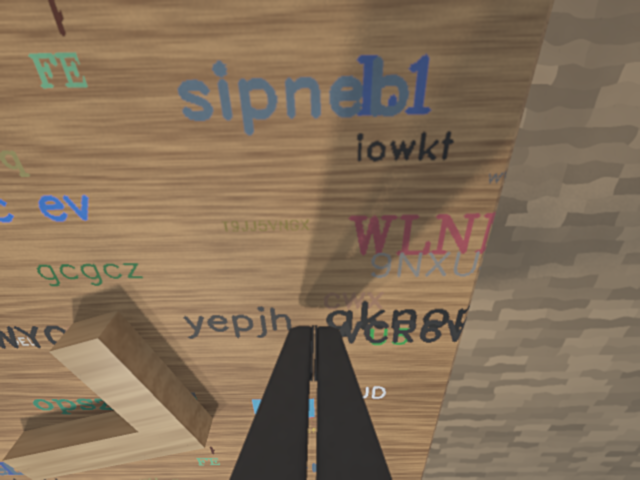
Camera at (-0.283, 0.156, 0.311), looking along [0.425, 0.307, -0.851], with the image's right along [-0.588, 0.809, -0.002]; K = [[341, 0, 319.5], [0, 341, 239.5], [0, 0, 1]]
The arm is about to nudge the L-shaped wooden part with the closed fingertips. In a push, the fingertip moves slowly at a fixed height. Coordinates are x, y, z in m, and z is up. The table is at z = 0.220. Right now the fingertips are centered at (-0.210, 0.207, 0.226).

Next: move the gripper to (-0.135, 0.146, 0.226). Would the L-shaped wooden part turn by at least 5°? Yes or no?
Yes

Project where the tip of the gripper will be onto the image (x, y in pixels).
(73, 374)

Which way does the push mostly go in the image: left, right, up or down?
left

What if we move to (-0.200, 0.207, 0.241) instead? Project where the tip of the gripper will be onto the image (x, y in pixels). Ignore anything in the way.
(294, 383)
